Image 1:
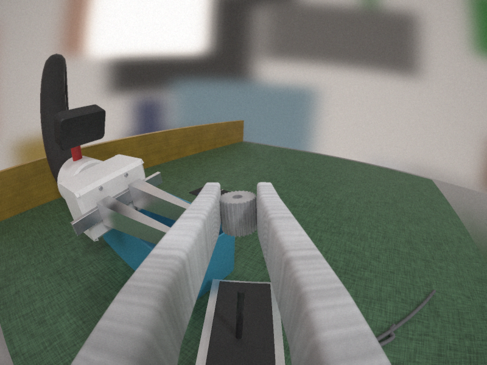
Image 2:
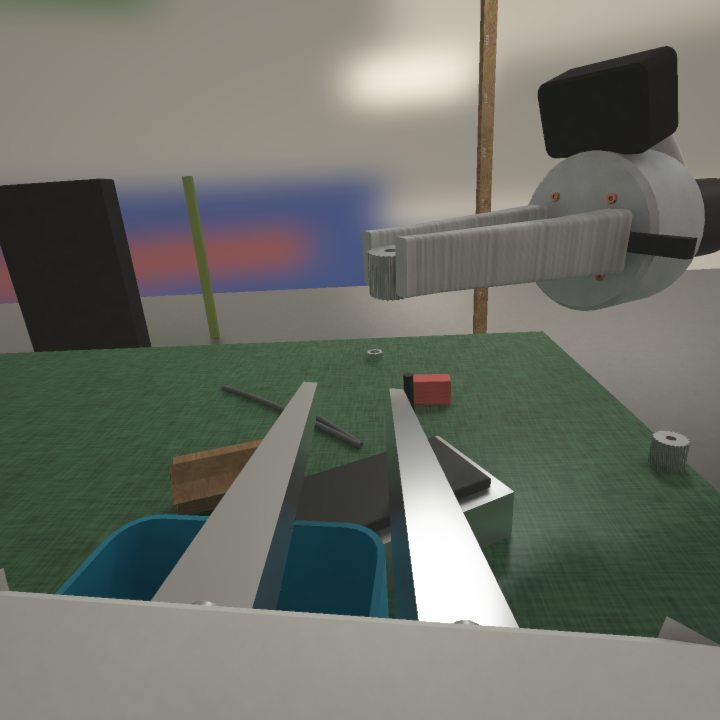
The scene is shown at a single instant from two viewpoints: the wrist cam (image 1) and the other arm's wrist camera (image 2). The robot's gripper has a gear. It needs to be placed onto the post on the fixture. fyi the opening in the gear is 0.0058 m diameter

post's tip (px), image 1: [241, 290]
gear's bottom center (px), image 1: [239, 227]
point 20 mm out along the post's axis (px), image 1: [242, 267]
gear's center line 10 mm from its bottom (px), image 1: [238, 212]
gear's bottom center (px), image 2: [392, 292]
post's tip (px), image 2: [408, 374]
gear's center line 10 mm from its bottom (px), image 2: [391, 271]
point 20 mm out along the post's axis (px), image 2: [407, 335]
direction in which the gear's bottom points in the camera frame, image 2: [0.06, 0.89, 0.45]
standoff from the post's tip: 42.0 mm
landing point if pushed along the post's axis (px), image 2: [395, 380]
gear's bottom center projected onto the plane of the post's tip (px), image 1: [237, 280]
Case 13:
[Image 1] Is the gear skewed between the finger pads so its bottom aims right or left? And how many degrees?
right, 4°
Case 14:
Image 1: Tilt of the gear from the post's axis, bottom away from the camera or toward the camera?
toward
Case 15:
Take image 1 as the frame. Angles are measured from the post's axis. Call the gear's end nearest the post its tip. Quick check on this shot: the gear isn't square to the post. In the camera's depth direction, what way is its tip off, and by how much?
Toward the camera, 3°
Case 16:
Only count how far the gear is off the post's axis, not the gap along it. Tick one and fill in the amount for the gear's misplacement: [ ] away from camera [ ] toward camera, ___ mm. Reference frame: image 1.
Away from camera, 8.7 mm
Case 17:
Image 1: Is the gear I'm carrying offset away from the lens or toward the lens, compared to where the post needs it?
It's offset away from the lens.
